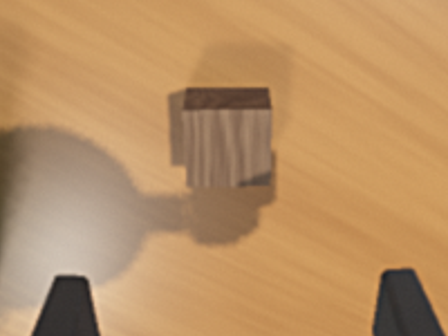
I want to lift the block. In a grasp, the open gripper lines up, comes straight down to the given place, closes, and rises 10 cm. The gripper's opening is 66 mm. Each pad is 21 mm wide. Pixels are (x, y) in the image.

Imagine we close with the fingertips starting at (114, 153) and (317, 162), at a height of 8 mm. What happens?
It's held firmly, and lifts cleanly.
